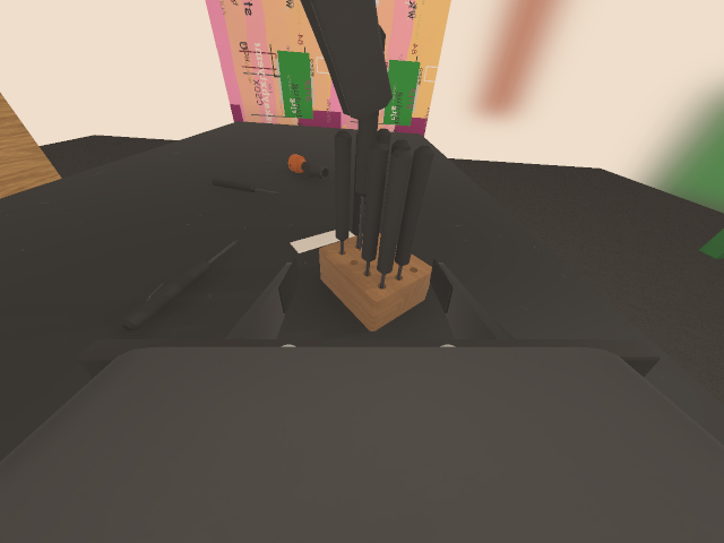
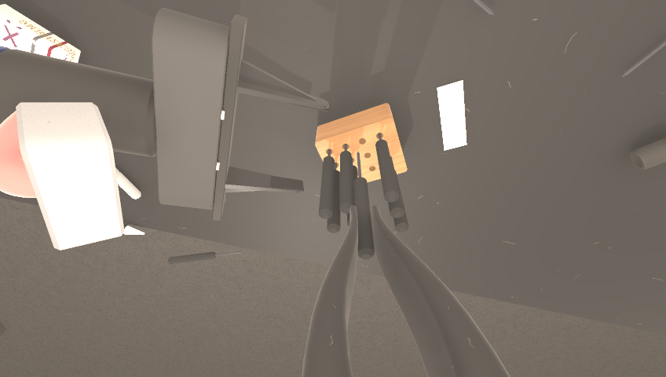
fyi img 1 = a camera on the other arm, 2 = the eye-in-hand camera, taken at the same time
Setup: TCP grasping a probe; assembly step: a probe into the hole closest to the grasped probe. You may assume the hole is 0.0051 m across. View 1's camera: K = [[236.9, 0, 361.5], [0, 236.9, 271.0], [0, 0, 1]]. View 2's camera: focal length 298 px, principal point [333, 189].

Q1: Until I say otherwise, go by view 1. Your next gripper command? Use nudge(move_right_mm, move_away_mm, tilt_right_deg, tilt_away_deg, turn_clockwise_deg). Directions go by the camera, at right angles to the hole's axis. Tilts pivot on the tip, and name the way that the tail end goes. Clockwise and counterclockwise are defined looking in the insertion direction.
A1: nudge(-3.0, 2.7, 0, 0, 0)
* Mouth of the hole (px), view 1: [353, 262]
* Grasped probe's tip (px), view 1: [359, 251]
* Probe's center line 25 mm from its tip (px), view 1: [362, 210]
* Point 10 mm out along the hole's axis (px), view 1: [354, 248]
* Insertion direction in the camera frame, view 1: [-0.06, 0.78, 0.63]
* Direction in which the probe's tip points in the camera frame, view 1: [-0.06, 0.78, 0.63]
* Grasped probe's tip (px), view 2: [358, 151]
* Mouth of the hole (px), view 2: [362, 141]
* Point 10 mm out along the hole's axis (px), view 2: [363, 148]
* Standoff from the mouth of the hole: 10 mm
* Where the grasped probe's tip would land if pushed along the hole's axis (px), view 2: [357, 143]
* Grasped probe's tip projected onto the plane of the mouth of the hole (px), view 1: [358, 265]
